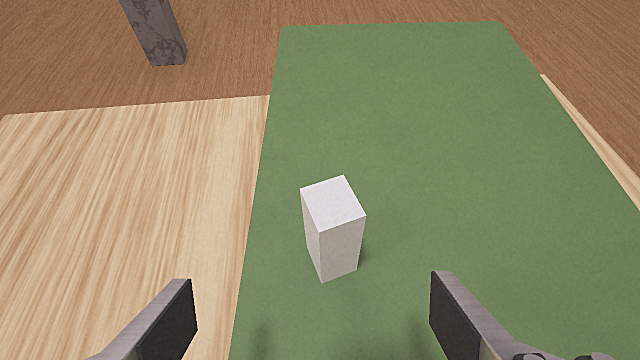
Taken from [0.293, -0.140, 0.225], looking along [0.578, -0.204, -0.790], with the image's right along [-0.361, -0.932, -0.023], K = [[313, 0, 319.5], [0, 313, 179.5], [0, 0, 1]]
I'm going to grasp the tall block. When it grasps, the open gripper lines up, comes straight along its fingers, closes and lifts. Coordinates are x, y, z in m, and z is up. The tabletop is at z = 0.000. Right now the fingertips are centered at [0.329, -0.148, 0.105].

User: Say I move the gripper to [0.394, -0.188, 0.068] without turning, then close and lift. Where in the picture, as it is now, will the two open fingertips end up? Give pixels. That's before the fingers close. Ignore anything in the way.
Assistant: [268, 195] and [411, 191]

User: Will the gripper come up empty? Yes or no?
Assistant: No

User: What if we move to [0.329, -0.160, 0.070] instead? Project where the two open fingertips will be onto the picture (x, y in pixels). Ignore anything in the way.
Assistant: [245, 316] and [433, 311]

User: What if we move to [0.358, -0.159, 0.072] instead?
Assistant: [231, 261] and [401, 256]

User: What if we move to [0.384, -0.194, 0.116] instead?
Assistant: [270, 149] and [454, 143]

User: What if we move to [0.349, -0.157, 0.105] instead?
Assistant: [211, 249] and [421, 242]

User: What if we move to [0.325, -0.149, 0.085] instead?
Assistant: [215, 326] and [425, 320]

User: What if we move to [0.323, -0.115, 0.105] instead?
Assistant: [99, 359] and [357, 351]

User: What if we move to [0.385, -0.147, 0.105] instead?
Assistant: [177, 193] and [361, 187]

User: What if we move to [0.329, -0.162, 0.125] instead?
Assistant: [216, 270] and [481, 262]
